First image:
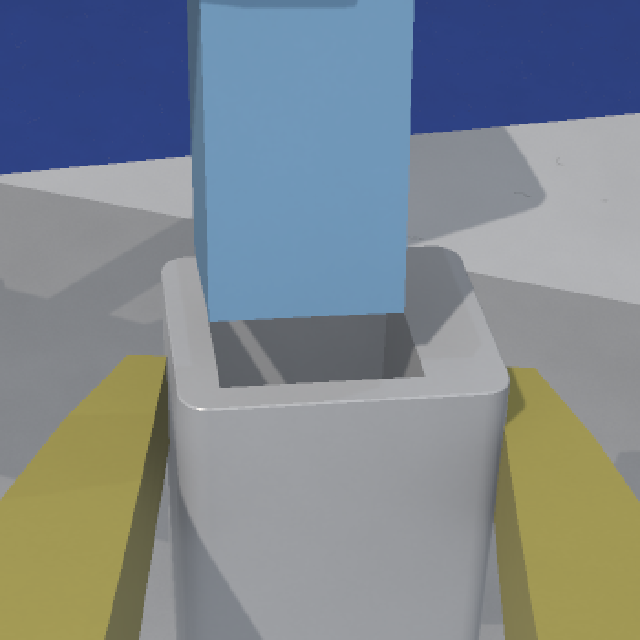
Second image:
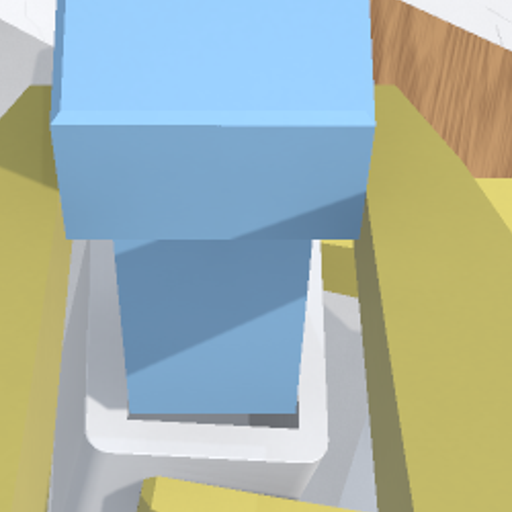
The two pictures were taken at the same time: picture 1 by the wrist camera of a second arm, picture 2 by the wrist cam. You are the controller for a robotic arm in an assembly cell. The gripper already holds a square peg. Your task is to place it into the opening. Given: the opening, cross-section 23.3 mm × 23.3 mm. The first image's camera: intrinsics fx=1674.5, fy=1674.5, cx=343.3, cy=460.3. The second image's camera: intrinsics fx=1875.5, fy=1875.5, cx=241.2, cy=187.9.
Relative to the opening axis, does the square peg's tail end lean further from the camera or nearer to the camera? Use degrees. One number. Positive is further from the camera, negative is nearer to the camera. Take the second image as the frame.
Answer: -3
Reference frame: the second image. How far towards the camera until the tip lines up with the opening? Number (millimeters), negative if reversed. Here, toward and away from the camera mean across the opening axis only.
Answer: -1.9
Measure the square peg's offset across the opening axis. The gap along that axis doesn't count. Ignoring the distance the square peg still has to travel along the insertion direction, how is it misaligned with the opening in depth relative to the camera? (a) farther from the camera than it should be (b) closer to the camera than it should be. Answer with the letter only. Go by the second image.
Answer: b
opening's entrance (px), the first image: (309, 325)
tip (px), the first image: (295, 280)
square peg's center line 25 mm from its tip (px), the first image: (294, 65)
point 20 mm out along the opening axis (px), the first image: (314, 172)
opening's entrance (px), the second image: (213, 345)
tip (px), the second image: (212, 338)
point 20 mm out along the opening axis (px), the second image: (238, 279)
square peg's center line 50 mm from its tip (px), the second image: (212, 144)
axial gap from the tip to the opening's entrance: 5.7 mm
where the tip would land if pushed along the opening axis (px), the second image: (206, 356)
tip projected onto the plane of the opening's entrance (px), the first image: (294, 321)
